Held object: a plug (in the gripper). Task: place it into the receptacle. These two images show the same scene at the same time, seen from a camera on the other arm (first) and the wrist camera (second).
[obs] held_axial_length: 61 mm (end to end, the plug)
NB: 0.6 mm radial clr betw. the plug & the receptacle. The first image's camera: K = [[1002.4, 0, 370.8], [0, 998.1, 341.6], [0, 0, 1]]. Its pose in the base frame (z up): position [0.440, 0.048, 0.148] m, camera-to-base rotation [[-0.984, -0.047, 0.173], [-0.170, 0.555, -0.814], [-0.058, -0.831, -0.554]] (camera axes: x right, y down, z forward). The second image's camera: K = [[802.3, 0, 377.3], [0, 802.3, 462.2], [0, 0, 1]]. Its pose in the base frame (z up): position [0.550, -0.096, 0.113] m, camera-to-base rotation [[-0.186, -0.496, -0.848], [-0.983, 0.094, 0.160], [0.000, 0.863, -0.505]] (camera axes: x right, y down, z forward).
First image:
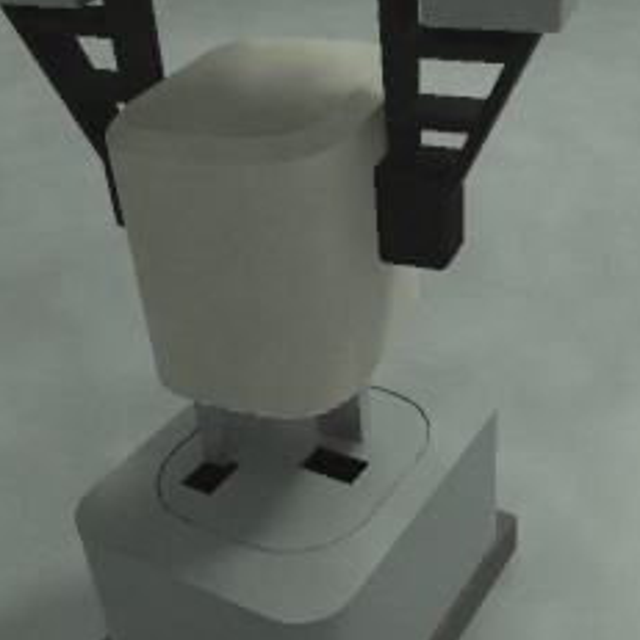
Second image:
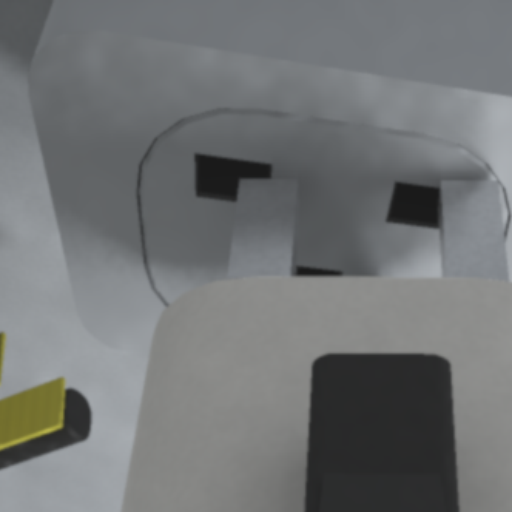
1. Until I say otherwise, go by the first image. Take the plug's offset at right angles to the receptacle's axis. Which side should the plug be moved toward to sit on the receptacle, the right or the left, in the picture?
left
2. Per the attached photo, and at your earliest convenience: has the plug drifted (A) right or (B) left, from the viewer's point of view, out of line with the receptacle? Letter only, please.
A
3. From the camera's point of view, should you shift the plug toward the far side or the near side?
The near side
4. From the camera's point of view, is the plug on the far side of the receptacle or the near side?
The far side
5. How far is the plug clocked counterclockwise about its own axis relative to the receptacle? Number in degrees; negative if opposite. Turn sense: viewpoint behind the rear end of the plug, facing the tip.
9.3
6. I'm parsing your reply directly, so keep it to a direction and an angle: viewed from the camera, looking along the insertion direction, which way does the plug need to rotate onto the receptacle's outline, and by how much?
clockwise 9.3°
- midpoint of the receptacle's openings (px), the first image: [296, 451]
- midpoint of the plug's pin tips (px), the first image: [304, 425]
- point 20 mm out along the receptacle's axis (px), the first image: [283, 353]
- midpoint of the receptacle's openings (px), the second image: [321, 254]
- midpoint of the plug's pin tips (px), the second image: [369, 253]
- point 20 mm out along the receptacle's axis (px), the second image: [315, 386]
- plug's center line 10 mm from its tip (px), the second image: [368, 316]
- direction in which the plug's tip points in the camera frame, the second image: [0.00, -0.86, 0.51]
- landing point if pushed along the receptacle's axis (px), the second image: [369, 248]
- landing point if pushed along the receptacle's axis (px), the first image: [305, 429]
